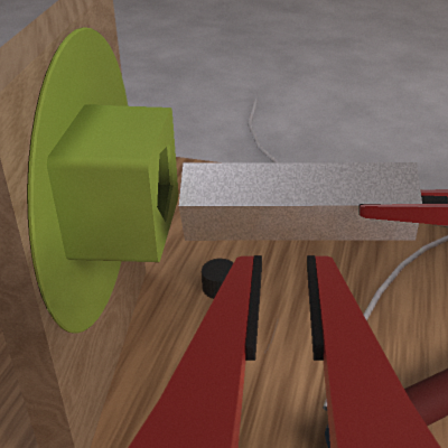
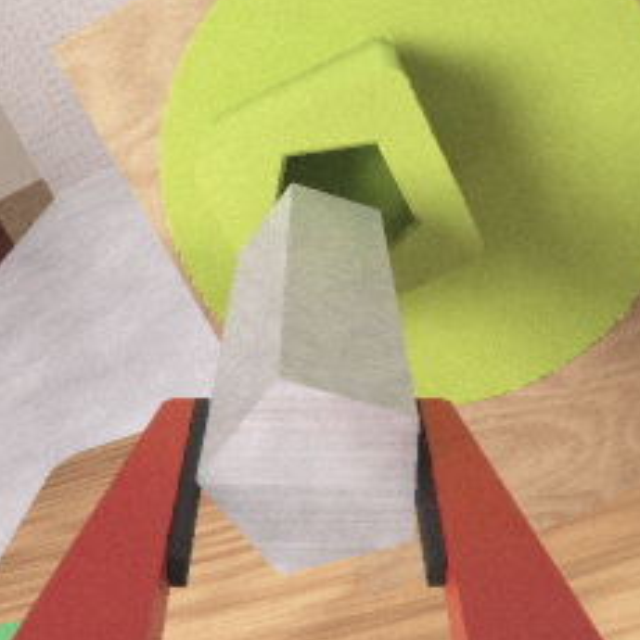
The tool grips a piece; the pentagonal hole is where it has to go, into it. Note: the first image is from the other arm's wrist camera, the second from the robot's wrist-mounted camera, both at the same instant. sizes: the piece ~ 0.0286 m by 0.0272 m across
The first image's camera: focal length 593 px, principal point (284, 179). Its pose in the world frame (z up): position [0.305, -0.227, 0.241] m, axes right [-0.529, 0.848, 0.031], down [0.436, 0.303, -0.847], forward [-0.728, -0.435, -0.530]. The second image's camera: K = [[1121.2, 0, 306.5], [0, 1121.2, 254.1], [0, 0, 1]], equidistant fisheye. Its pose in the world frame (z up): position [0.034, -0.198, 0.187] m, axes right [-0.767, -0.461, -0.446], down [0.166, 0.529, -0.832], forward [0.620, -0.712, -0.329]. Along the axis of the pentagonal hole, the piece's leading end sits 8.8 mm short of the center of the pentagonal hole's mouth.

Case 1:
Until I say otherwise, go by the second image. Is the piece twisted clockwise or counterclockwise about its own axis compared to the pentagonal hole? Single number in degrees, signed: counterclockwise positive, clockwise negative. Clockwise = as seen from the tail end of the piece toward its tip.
-26
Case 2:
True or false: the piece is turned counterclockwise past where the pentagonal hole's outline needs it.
False
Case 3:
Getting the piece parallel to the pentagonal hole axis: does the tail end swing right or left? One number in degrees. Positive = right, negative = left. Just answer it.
0
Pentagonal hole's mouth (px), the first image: (165, 182)
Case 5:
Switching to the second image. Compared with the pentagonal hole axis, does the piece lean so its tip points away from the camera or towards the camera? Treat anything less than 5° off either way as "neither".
neither
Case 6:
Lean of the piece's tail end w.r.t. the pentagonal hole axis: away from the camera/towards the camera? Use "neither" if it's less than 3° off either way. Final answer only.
neither
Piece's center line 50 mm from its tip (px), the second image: (316, 363)
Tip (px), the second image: (316, 254)
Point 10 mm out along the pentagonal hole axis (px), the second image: (342, 227)
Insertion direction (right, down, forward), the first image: [-1.00, -0.03, -0.01]
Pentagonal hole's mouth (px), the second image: (341, 210)
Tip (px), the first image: (186, 200)
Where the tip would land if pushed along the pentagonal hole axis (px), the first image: (162, 199)
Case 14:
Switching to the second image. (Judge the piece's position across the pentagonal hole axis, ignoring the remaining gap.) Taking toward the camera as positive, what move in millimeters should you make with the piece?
5.5 mm
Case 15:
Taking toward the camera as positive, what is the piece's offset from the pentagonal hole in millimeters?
-5.5 mm
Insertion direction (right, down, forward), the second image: [0.00, -0.37, 0.93]
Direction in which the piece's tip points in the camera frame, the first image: [-1.00, 0.00, 0.01]
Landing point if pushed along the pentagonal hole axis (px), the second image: (315, 237)
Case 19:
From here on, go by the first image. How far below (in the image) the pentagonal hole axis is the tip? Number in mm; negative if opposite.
6.4
